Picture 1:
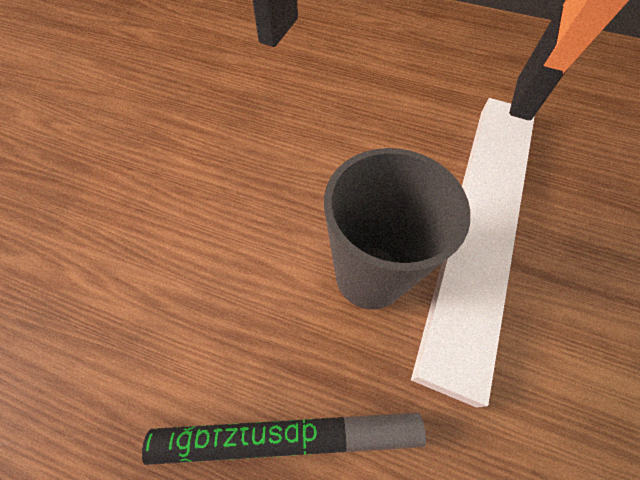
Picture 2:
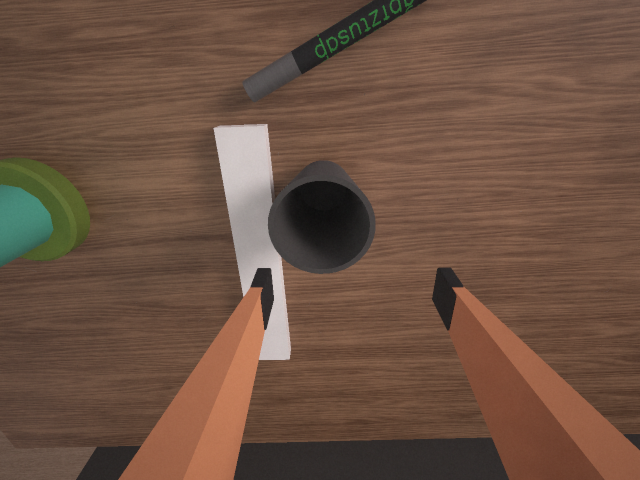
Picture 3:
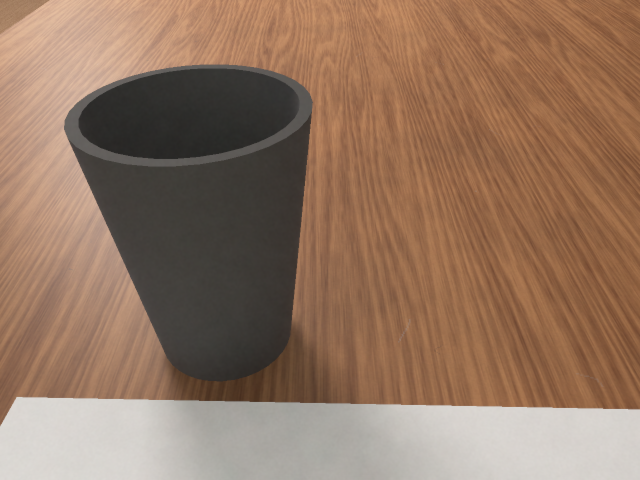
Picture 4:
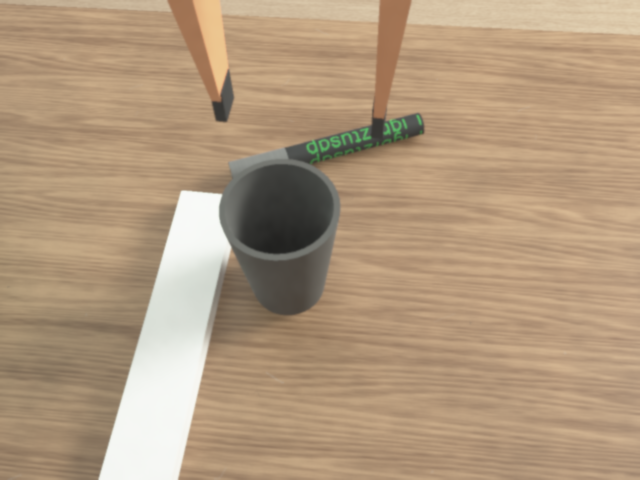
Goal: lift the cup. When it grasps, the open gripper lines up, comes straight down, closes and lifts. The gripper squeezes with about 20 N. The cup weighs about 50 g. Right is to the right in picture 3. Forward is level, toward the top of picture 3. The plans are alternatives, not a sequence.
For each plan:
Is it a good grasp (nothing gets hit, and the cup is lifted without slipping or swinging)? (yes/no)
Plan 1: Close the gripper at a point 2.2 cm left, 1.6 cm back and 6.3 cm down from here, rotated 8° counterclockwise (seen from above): no
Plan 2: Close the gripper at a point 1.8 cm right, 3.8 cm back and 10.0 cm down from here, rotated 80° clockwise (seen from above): no
